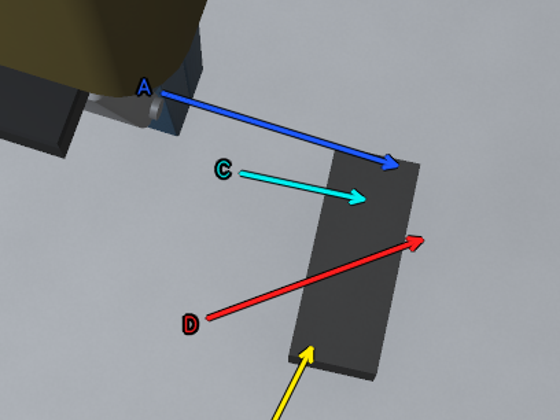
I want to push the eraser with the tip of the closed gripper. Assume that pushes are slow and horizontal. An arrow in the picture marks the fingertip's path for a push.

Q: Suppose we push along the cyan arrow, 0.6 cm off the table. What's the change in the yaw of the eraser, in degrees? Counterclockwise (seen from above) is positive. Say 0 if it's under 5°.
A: -29
